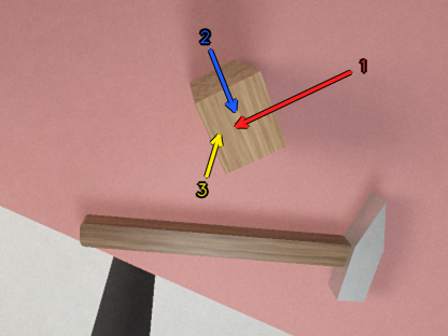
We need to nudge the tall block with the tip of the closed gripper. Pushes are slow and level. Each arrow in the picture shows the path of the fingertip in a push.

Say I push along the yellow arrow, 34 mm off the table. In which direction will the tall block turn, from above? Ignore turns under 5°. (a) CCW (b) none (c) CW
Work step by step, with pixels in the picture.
The push goes from (206, 176) to (219, 135).
In the picture, it goes mostly up.
The center of mass is at (230, 109).
The push's line passes through the center of mass.
Pushing up, through the center of mass, slides it with almost no turn.
Answer: b
